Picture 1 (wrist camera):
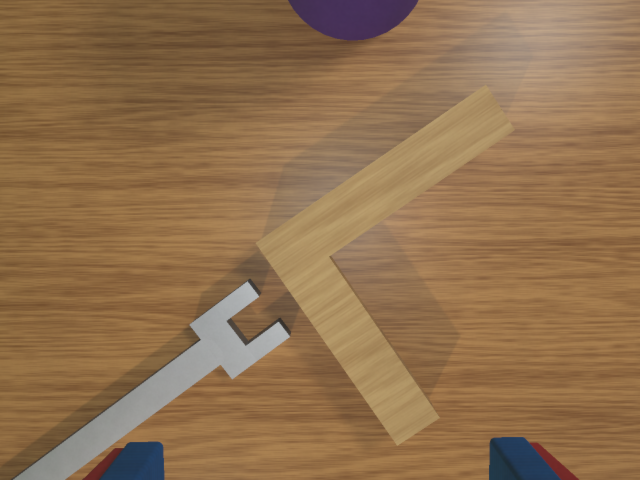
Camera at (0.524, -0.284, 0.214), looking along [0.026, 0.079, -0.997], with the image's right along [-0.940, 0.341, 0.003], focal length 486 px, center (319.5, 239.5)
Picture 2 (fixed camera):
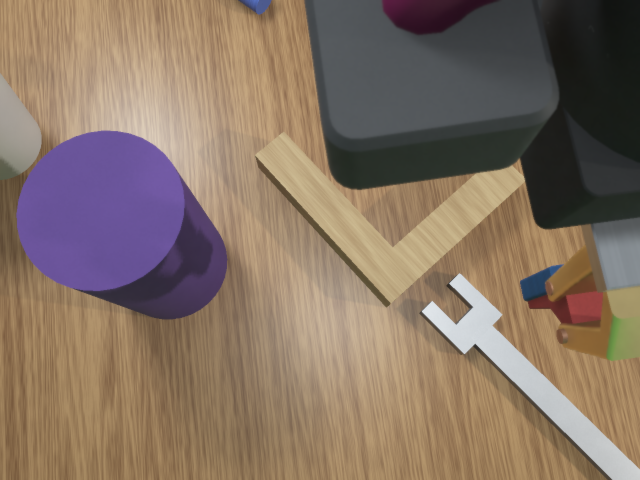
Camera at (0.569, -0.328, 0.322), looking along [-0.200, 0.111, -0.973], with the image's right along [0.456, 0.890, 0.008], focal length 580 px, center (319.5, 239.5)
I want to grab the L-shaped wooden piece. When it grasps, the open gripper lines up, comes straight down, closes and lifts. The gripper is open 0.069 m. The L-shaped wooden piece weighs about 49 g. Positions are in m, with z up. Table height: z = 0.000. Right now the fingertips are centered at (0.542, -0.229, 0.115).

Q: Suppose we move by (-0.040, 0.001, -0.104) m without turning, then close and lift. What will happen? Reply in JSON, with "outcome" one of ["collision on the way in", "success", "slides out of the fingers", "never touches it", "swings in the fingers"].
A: {"outcome": "collision on the way in"}
